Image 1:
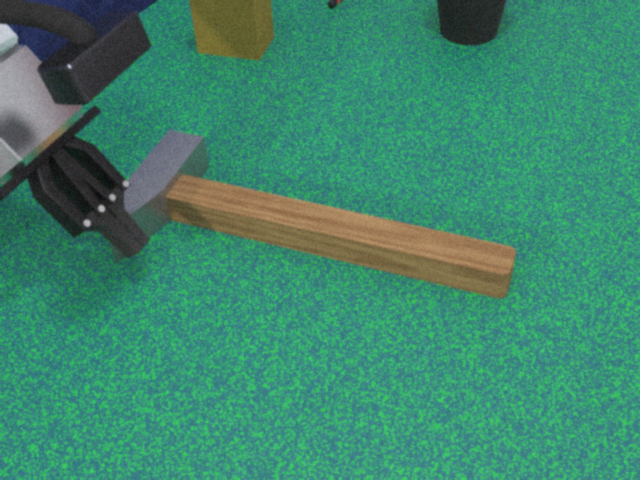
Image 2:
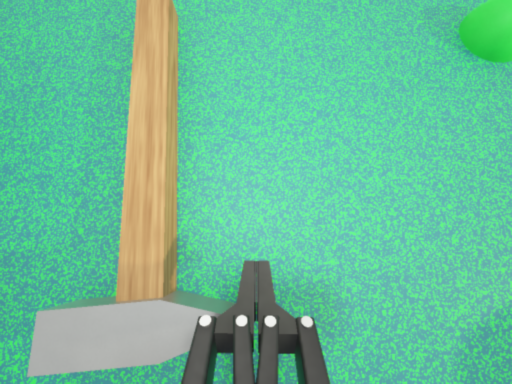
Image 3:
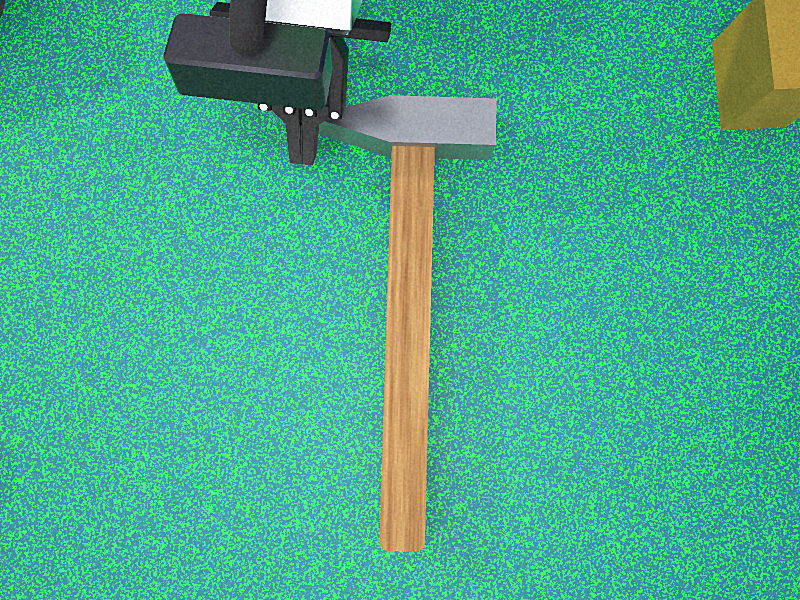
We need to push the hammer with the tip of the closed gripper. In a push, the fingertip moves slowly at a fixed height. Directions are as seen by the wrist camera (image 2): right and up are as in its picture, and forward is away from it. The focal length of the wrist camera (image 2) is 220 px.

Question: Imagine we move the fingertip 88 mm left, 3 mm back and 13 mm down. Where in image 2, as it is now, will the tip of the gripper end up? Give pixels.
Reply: [102, 295]

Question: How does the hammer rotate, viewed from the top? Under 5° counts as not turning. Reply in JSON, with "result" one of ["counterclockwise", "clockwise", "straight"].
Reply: {"result": "straight"}
